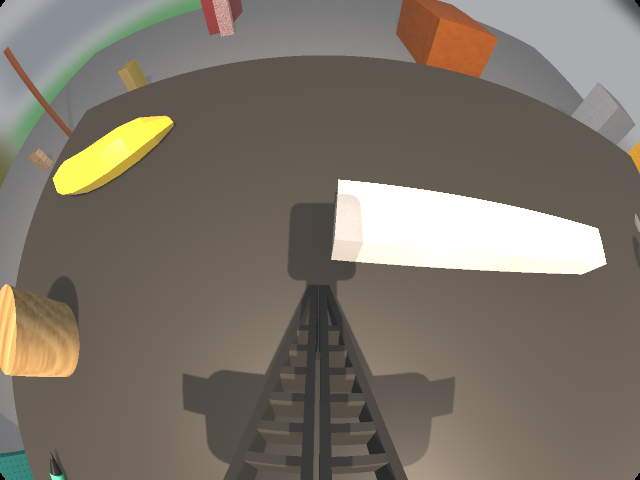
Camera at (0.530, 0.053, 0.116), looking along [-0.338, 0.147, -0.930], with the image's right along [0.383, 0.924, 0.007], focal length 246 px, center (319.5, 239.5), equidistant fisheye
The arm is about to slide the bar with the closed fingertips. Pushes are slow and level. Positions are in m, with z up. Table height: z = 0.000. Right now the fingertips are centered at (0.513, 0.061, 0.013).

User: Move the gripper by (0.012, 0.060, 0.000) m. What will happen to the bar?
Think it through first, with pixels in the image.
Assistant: The push goes from (318, 288) to (443, 260).
In the image, it goes mostly right.
The center of mass is at (511, 240).
The push's line passes through the center of mass.
Pushing right, through the center of mass, slides it with almost no turn.
Answer: It slides along with almost no turn.
